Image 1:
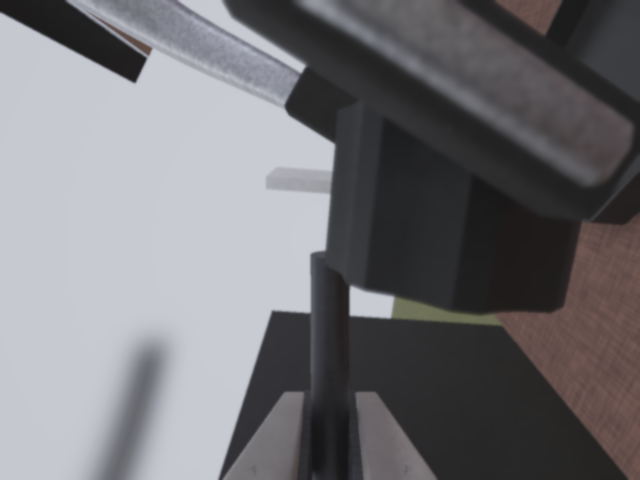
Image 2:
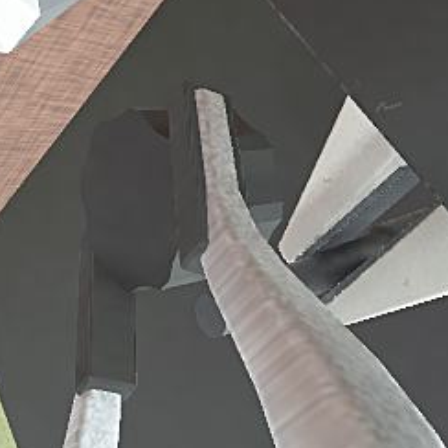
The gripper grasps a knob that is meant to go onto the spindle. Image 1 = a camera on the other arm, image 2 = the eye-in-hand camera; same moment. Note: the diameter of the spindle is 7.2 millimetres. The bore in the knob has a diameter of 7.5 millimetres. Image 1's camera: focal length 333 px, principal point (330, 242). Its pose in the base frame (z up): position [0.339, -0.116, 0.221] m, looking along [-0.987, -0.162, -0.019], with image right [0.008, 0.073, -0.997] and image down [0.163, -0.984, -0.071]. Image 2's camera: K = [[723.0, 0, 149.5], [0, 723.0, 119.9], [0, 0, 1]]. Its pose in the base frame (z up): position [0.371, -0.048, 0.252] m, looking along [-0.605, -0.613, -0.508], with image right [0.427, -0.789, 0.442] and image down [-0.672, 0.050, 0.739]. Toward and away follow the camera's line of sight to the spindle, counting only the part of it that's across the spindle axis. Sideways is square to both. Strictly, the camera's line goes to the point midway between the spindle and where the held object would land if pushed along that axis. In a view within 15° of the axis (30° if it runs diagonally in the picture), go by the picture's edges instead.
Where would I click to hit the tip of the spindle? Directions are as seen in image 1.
(330, 254)
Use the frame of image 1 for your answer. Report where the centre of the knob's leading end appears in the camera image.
(433, 275)
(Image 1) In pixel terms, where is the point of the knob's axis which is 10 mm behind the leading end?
(445, 190)
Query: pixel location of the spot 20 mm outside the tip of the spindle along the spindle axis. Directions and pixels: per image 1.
(330, 136)
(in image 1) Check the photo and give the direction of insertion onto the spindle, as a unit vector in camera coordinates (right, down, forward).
[0.00, 0.99, 0.16]
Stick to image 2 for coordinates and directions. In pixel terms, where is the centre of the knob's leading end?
(221, 189)
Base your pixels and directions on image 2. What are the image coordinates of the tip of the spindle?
(210, 316)
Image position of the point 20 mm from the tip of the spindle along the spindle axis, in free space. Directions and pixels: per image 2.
(114, 354)
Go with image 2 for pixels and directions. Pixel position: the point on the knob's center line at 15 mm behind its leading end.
(143, 199)
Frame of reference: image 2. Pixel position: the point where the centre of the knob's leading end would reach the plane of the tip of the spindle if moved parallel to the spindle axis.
(227, 187)
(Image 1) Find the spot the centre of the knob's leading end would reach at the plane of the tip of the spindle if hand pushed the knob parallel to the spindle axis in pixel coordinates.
(432, 285)
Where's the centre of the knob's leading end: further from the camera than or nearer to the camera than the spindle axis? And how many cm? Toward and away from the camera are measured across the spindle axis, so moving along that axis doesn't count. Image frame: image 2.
Nearer, 1.31 cm
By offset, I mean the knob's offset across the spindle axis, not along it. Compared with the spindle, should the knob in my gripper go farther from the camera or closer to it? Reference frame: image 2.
It should go farther from the camera.
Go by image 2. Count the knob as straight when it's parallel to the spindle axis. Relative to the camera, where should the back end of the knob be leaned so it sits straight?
Toward the camera
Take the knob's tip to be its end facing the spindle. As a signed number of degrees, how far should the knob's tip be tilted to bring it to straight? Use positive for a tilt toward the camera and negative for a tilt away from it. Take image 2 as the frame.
-2°
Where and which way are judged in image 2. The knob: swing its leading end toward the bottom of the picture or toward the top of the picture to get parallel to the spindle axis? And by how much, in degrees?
Up, 5 degrees
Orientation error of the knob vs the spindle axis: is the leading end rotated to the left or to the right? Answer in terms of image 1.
Left
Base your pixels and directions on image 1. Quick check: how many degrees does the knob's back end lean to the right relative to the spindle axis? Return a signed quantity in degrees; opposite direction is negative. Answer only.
5
